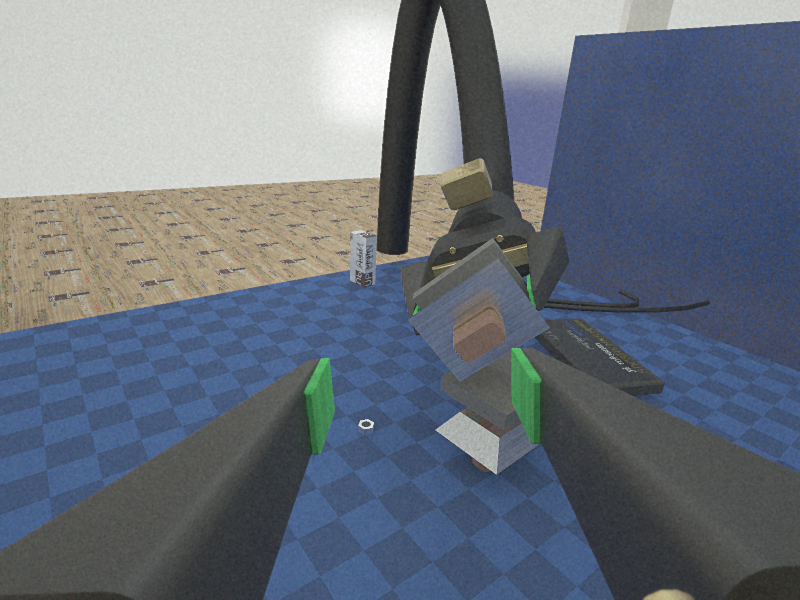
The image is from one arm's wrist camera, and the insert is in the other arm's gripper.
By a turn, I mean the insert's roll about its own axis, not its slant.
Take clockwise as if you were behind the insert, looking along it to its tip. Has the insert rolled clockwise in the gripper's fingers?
yes
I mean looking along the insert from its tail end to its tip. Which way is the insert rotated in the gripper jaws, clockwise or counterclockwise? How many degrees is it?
clockwise, 20 deg
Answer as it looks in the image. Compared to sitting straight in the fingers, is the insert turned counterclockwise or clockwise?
counterclockwise
